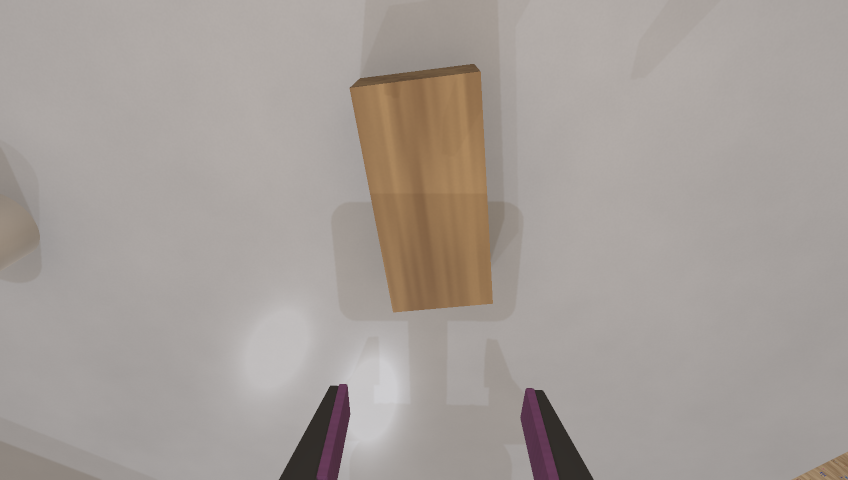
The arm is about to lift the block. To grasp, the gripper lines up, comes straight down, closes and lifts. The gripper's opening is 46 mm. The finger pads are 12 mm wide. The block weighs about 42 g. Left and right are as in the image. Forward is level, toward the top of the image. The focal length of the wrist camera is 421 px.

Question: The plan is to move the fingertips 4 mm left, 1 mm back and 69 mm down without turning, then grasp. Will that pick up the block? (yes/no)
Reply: no

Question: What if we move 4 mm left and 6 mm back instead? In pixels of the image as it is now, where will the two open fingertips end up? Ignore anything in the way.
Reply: [335, 414] and [504, 418]

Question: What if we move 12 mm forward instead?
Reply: [345, 366] and [527, 370]

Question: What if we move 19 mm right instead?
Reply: [422, 399] and [596, 403]
